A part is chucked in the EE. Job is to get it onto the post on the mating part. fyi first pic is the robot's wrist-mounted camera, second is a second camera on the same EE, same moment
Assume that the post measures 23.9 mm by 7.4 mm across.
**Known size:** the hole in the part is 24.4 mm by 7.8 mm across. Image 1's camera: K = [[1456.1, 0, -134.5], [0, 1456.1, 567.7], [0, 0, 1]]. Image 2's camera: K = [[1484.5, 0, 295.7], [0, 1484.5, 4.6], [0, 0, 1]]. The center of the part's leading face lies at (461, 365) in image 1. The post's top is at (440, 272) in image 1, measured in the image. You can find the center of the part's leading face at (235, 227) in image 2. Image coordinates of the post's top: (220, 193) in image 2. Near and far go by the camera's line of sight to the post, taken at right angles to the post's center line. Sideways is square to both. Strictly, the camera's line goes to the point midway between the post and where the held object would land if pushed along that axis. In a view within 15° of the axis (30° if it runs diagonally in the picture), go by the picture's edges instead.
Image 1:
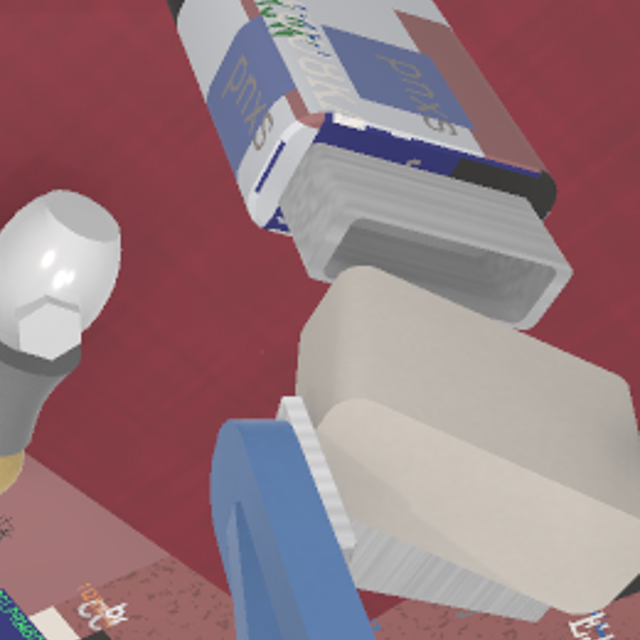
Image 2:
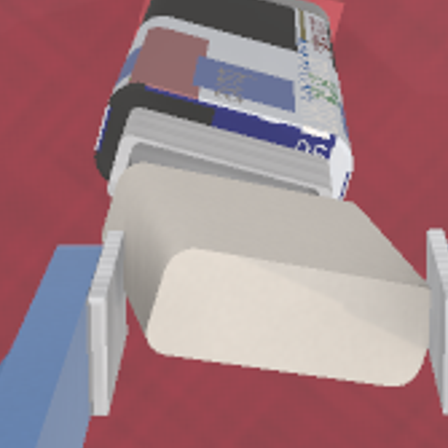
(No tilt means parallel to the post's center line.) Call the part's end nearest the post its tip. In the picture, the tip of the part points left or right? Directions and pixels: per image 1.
right
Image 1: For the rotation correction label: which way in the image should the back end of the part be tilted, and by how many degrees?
Right, 11°
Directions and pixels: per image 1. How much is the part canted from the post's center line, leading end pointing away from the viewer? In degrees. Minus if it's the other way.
14
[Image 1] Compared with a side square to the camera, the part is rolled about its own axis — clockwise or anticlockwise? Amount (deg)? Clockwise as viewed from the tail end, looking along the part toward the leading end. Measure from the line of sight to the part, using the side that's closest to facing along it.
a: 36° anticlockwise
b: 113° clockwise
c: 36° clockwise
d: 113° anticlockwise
c
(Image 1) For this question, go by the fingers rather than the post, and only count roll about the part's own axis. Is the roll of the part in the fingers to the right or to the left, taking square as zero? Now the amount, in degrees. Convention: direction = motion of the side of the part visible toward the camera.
right, 18°
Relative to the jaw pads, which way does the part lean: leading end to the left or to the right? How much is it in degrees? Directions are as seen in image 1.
right, 17°
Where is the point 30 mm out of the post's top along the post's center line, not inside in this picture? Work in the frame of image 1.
(560, 498)
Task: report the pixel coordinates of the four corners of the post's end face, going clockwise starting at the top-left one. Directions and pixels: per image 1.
(344, 207), (577, 268), (529, 332), (303, 276)
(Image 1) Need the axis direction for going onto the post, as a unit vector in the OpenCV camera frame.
[-0.03, -0.72, 0.70]
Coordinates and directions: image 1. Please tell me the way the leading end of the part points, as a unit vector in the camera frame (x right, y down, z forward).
[0.26, -0.63, 0.73]
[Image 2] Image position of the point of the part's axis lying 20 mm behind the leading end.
(296, 318)
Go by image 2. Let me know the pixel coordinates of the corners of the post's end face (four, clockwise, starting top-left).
(122, 133), (335, 190), (316, 252), (105, 195)
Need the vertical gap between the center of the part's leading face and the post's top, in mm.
12.7 mm
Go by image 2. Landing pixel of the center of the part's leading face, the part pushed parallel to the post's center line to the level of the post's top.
(238, 187)
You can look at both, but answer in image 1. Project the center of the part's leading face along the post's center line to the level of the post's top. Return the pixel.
(417, 278)
